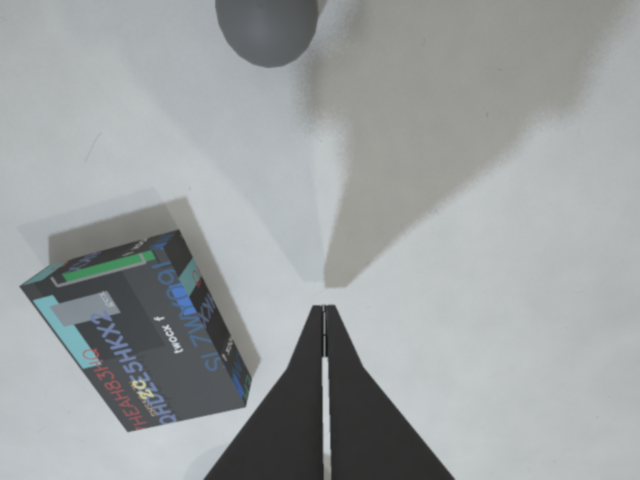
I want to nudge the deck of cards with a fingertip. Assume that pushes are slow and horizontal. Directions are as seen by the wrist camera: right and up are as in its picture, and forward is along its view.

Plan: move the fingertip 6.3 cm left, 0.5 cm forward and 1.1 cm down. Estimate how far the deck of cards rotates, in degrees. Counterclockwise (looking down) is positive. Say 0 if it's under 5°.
0

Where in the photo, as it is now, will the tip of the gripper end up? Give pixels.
(180, 337)

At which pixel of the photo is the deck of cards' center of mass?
(151, 338)
